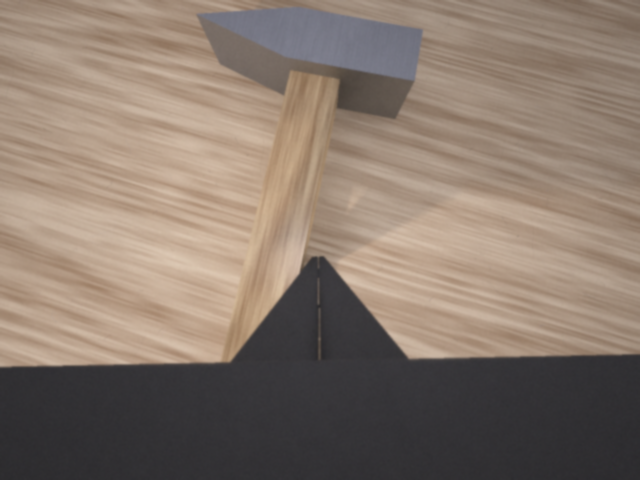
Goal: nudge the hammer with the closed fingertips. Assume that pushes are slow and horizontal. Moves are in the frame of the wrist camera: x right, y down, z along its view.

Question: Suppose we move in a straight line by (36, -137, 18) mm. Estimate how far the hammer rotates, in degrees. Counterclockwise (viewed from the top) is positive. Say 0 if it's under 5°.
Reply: 40
